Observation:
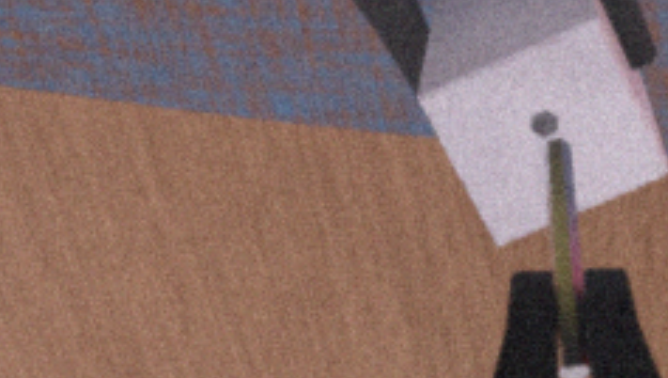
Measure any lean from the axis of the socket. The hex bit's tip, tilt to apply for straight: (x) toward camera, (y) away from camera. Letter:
y
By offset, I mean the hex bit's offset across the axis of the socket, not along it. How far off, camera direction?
2.8 mm too close to the camera.
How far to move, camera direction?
2.8 mm away from the camera.
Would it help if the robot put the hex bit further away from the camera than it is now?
Yes
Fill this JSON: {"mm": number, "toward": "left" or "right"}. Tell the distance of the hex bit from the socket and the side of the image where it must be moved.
{"mm": 1.4, "toward": "left"}
